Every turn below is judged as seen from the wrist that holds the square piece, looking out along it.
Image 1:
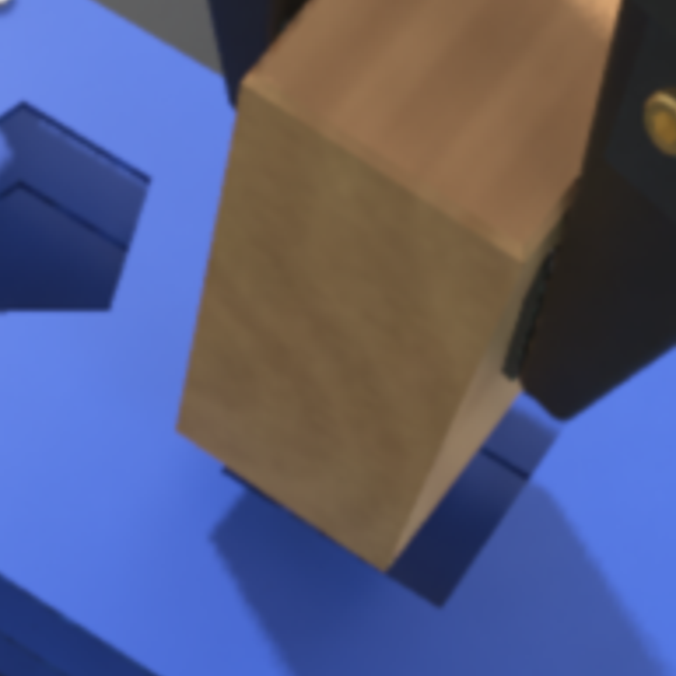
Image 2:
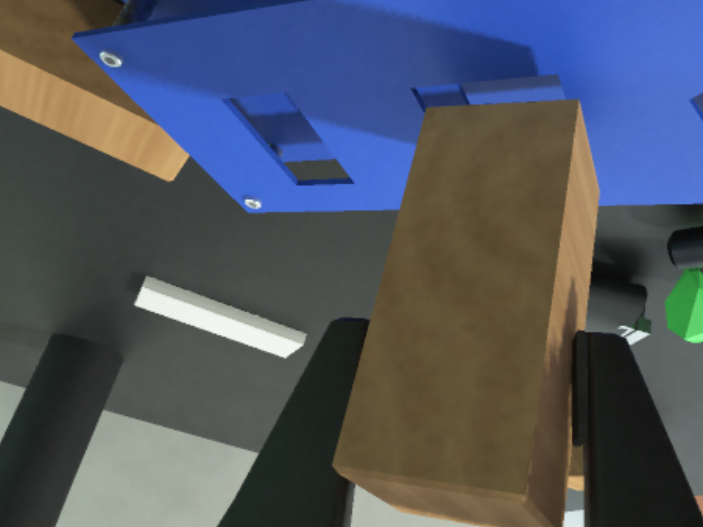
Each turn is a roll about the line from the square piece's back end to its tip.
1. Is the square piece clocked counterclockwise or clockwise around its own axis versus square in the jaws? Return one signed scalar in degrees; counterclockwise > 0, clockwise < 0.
16
